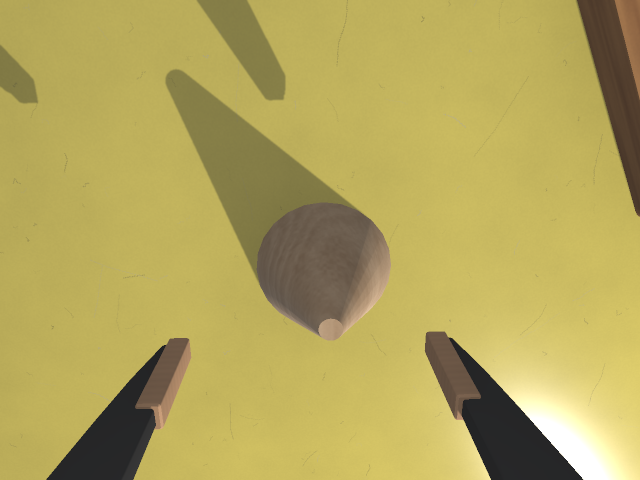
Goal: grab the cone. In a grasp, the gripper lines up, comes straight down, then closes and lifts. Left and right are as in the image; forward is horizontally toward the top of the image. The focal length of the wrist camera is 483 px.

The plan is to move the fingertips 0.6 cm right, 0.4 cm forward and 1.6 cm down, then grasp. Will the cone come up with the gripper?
Yes

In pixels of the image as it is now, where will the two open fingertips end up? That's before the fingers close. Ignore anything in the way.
[218, 310] and [430, 305]

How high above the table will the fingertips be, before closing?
3.4 cm

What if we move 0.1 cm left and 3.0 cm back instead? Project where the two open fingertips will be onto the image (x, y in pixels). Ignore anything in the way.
[195, 433] and [415, 426]

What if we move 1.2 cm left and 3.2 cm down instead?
[177, 300] and [371, 296]

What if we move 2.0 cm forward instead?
[184, 282] and [429, 277]

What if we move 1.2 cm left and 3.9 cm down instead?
[180, 291] and [366, 287]
